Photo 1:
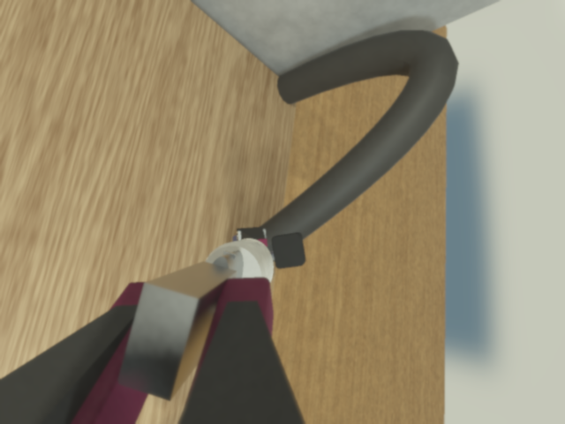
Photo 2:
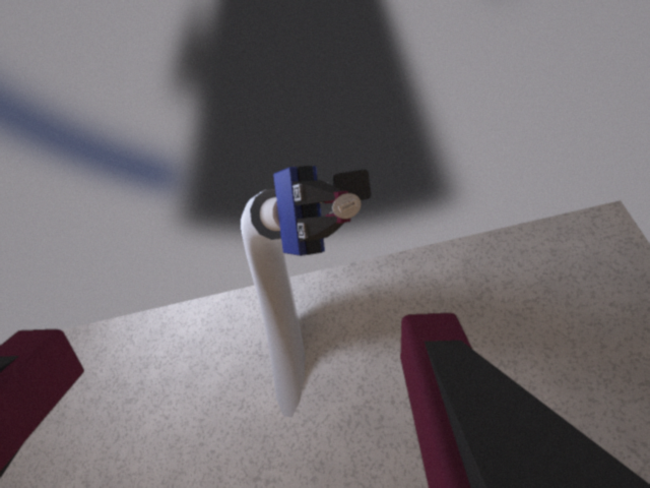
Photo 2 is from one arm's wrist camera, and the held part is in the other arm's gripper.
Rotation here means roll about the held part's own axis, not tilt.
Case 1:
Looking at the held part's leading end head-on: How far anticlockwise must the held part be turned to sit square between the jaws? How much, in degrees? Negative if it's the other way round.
-18
